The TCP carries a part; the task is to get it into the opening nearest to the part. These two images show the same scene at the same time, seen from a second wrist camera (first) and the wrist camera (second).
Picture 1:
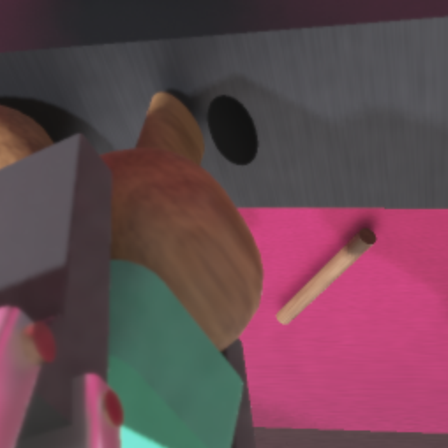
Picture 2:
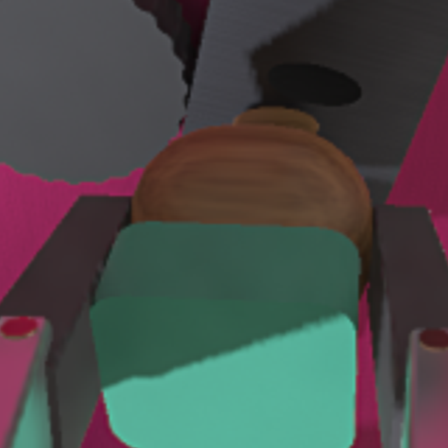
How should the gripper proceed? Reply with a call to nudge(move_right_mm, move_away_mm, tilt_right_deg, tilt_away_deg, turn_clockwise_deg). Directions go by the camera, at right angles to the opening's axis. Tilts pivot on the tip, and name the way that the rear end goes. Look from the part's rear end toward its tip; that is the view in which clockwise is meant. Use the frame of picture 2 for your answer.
nudge(8.0, -7.9, 3, 2, 16)

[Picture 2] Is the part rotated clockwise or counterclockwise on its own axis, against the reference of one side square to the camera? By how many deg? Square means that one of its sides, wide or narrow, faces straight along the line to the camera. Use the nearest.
counterclockwise, 11°
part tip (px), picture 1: (179, 123)
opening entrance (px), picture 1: (232, 131)
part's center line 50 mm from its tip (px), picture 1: (117, 318)
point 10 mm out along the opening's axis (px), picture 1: (223, 167)
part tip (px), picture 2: (275, 121)
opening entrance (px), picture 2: (315, 84)
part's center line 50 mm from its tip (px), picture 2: (245, 284)
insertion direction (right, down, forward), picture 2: [-0.01, -0.63, 0.78]
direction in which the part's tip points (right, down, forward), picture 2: [0.05, -0.60, 0.80]
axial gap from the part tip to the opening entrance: 3 mm
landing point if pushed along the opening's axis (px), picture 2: (276, 112)
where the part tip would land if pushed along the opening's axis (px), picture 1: (183, 112)
